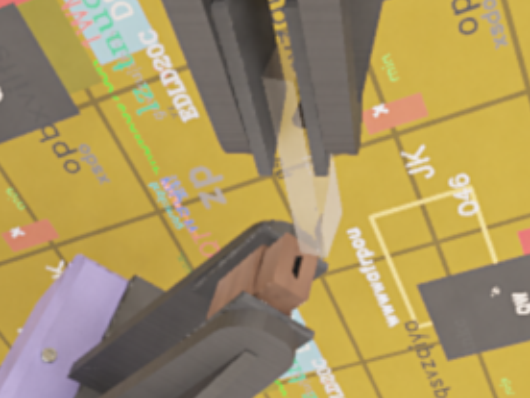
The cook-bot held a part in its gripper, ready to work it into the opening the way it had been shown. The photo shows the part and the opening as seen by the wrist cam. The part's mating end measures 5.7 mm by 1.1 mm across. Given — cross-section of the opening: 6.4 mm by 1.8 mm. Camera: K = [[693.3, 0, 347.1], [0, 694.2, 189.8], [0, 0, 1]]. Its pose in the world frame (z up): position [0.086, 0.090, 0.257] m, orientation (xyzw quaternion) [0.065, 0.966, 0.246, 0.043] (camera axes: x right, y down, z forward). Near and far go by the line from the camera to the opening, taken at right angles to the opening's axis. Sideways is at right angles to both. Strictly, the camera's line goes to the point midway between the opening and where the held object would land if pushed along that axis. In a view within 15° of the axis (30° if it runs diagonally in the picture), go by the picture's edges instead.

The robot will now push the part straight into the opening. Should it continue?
Not yet. Tilt the part's back end 29° toward the bottom of the picture and 33° further from the camera, pivoting on its tip. Roll it 4° anticlockwise, as seen from its back end. Move the part 1.0 mm toward the top of the picture and 0.6 mm nearer to the camera. Then slide it straight in.

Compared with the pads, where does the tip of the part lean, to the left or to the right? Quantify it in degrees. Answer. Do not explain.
0°

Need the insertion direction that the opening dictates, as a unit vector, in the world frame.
[0.73, 0.64, -0.25]

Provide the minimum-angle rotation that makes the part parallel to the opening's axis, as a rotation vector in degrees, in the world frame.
[3, -18, -38]

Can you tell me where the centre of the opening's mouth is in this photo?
(297, 265)

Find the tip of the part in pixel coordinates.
(325, 250)

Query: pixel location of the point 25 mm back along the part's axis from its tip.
(310, 173)

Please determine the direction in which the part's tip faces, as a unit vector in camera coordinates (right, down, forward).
[0.07, 0.59, 0.80]

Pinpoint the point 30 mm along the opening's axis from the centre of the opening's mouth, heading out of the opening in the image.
(392, 191)

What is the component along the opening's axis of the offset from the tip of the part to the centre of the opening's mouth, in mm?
8.1

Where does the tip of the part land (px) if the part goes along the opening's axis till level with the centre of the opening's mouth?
(301, 268)

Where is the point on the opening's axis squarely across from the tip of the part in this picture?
(320, 247)
